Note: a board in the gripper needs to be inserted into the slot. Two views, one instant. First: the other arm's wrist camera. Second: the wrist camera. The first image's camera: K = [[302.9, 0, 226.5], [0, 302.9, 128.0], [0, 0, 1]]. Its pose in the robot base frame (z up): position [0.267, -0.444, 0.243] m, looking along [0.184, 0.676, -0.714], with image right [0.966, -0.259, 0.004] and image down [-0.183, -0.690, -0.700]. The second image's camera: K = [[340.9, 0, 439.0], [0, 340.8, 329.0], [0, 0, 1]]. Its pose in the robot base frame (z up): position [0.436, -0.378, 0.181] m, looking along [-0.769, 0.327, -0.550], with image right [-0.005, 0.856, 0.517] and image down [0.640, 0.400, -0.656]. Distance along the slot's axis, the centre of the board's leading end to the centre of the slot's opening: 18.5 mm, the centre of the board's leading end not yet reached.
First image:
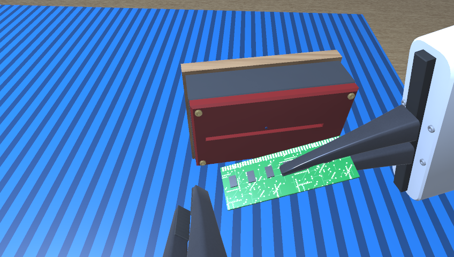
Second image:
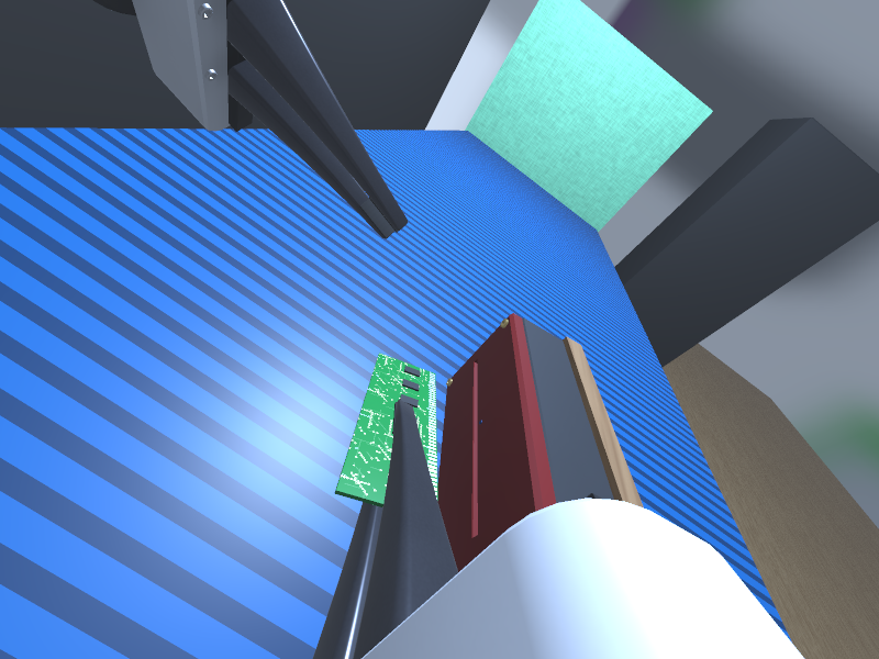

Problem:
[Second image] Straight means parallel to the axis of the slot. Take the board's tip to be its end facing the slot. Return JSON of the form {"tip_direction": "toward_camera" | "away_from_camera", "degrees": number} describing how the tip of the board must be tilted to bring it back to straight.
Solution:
{"tip_direction": "away_from_camera", "degrees": 6}

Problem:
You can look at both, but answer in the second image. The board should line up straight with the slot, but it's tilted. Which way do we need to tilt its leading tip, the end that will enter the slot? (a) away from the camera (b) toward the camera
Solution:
a

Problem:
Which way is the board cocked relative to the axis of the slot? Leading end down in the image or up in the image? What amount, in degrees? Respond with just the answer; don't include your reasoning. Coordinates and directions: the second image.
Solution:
up, 5°

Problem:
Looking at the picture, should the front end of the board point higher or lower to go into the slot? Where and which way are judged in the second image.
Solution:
lower

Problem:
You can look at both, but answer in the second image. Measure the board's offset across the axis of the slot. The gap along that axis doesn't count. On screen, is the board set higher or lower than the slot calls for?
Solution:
lower

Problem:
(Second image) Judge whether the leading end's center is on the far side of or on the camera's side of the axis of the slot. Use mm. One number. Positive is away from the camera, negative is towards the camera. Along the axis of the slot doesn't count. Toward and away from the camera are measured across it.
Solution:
-0.8

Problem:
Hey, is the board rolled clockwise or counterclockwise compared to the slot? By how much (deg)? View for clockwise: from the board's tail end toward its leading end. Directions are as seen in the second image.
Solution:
counterclockwise, 15°

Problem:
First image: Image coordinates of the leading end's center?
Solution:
(279, 152)

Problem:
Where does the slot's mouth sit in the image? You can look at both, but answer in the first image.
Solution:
(265, 132)

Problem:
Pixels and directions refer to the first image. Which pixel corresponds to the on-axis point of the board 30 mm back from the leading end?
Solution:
(290, 187)

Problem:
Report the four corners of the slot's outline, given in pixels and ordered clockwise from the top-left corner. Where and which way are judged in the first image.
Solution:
(207, 137), (321, 123), (321, 126), (207, 140)

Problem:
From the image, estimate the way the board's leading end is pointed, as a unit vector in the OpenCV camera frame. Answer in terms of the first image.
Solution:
[-0.16, -0.79, 0.58]

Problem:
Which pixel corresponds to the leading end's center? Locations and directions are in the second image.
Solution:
(436, 427)

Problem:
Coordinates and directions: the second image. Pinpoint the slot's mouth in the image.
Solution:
(475, 427)

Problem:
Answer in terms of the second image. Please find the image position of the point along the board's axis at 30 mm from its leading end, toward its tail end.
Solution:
(373, 406)

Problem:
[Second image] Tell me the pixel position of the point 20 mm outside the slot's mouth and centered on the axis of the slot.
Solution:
(439, 410)

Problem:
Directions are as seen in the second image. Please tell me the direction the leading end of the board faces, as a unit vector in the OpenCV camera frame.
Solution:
[0.91, 0.36, 0.17]

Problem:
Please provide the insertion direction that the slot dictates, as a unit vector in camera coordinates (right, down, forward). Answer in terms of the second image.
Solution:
[0.85, 0.46, 0.25]

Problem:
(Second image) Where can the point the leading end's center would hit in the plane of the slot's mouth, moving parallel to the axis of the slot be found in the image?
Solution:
(469, 442)

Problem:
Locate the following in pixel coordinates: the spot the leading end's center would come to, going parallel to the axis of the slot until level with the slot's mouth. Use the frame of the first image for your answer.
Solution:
(272, 134)

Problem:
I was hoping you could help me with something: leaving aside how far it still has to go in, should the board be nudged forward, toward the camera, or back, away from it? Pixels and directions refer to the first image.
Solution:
forward

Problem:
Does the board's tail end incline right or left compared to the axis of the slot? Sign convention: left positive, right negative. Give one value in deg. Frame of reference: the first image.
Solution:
3
